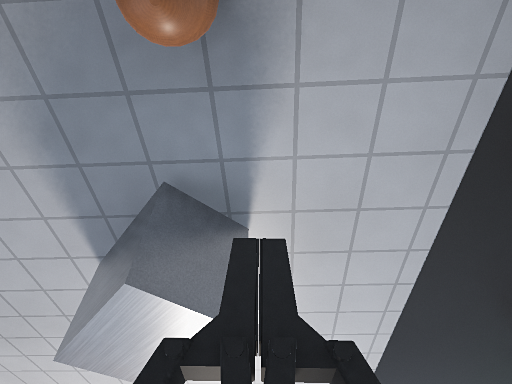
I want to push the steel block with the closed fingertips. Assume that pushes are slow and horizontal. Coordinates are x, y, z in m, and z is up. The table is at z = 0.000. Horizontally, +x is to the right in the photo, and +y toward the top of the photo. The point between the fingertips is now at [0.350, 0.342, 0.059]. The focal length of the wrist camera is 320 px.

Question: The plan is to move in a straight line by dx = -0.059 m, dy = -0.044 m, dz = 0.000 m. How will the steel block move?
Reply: It slides, and turns counterclockwise by about 20° (seen from above).

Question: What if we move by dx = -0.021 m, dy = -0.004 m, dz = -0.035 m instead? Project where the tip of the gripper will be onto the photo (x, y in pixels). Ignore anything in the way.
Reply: [212, 190]

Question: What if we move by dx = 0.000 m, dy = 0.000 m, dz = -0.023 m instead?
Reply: [259, 203]

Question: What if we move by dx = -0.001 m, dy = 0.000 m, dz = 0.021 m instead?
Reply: [254, 299]

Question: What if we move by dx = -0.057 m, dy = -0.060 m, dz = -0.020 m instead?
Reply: [151, 290]

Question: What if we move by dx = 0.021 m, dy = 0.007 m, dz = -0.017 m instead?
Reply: [314, 201]

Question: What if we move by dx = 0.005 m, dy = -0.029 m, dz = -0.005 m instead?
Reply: [270, 283]

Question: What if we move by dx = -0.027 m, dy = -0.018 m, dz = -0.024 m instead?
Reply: [199, 231]
